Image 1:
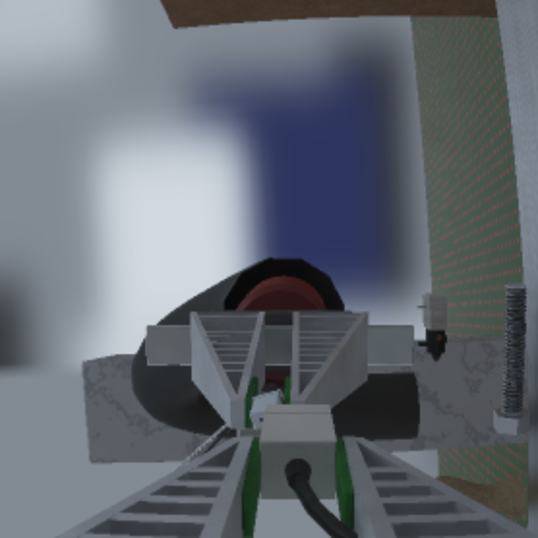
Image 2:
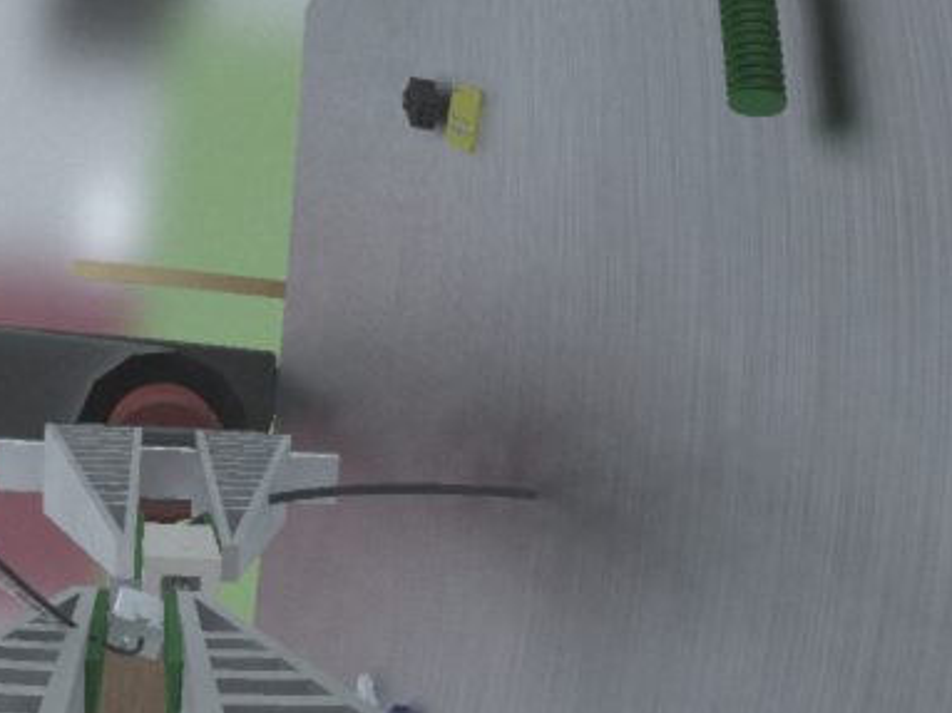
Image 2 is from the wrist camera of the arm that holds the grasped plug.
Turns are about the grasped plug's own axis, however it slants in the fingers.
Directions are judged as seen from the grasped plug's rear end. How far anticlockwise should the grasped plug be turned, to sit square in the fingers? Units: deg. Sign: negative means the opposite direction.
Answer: +16.4
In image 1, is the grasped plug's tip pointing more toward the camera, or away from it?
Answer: Toward
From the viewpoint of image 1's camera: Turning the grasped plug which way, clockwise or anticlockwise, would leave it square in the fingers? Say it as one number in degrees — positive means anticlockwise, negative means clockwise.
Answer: -16.4
